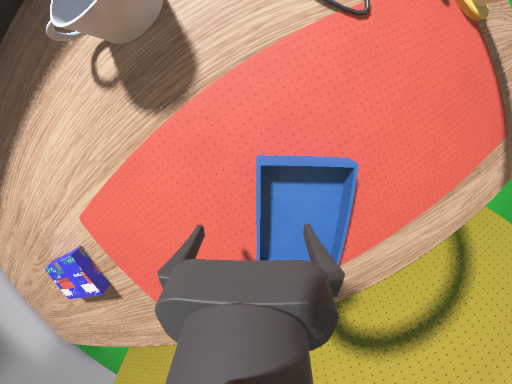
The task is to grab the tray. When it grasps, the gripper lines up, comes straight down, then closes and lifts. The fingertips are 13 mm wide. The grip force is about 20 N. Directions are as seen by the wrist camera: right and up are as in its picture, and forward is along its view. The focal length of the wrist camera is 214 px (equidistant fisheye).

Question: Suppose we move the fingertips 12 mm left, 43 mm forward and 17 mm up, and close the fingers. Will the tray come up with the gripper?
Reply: Yes.
